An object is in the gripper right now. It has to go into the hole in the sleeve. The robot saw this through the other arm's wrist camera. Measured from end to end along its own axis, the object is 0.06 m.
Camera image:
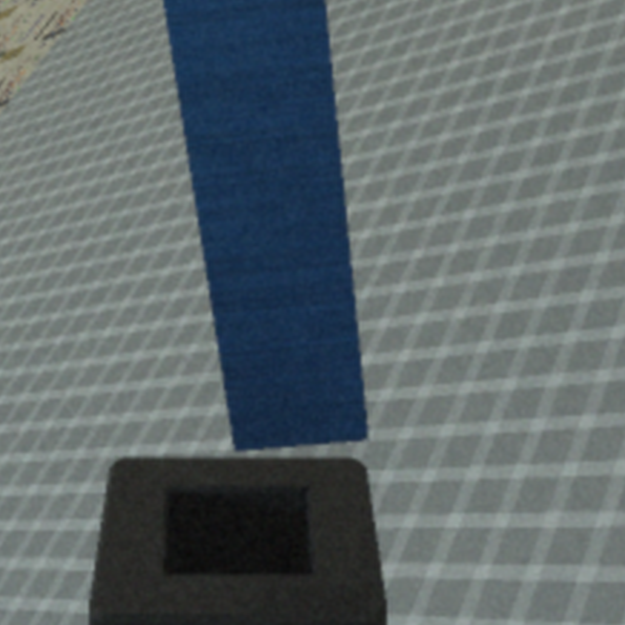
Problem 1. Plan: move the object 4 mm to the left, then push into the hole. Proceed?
Not yet. Tilt the object's rear end 7° to the right and 11° away from the viewer, pivoting on its tip. Then make that move, and slide it straight in.
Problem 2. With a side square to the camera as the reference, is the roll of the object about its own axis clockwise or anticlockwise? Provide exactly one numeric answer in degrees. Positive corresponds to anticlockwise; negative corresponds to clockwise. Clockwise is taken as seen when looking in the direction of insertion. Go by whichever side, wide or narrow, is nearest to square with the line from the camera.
-3
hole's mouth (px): [237, 528]
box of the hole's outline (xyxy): [162, 488, 313, 572]
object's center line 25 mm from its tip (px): [258, 75]
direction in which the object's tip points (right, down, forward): [0.12, 0.86, 0.49]
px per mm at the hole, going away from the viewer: 8.4
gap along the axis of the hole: 10 mm
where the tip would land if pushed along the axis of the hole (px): [297, 532]
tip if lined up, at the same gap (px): [237, 398]
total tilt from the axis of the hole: 13°
